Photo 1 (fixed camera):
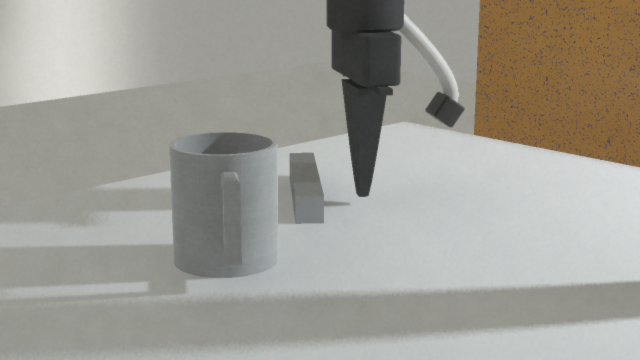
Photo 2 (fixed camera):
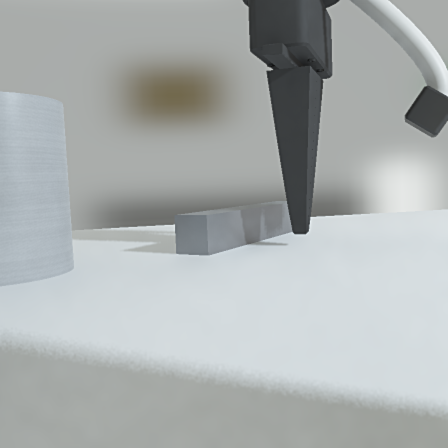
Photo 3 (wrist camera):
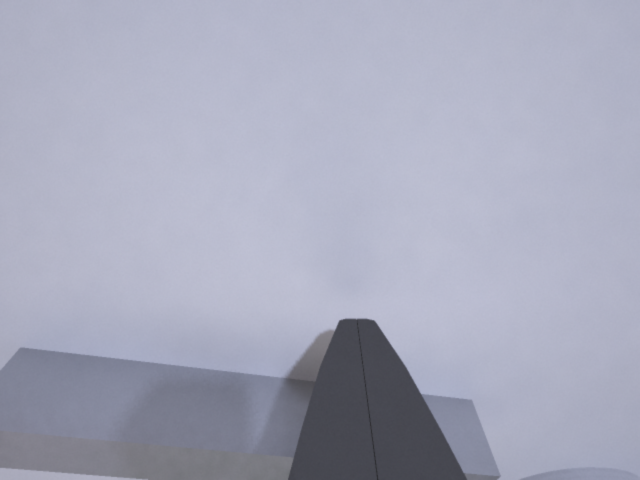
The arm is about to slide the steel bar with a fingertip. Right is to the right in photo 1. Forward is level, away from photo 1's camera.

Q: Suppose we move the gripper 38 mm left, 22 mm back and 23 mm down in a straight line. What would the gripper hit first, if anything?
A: The table
